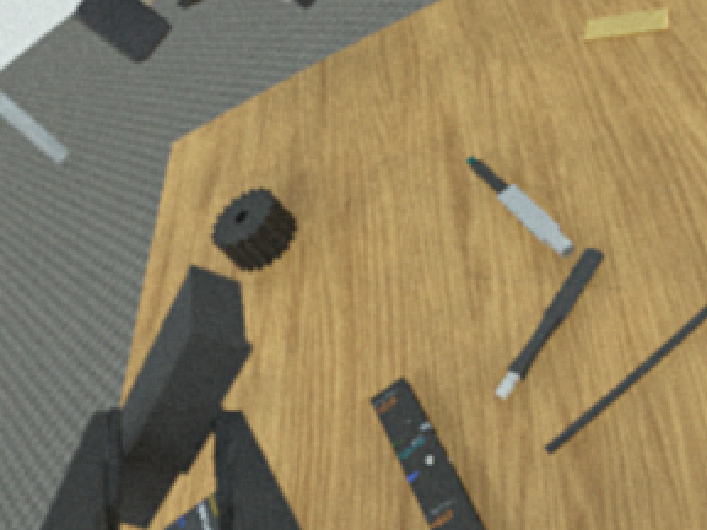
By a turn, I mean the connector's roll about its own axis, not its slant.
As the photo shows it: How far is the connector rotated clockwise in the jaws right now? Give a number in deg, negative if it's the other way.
+23
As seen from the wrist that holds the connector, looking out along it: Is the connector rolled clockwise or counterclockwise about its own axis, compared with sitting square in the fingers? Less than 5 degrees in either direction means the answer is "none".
Clockwise
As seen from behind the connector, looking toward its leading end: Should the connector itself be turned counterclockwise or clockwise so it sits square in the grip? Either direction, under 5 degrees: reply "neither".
Counterclockwise
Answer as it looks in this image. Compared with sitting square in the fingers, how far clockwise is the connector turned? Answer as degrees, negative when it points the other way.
+23
